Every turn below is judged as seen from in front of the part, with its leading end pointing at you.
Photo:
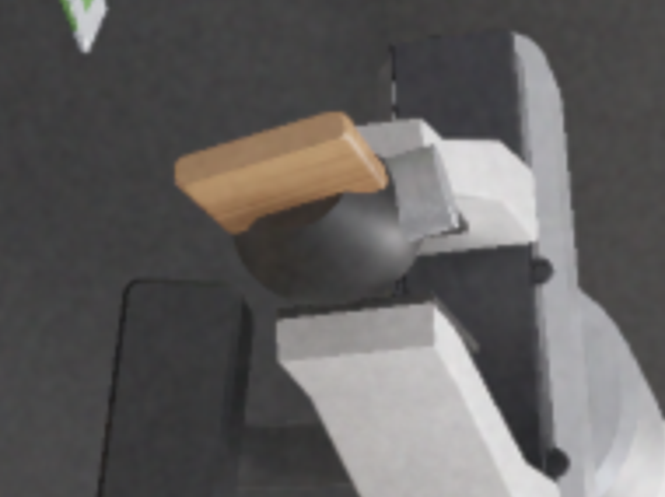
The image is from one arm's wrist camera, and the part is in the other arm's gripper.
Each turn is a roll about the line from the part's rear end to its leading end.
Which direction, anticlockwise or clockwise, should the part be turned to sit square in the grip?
Clockwise
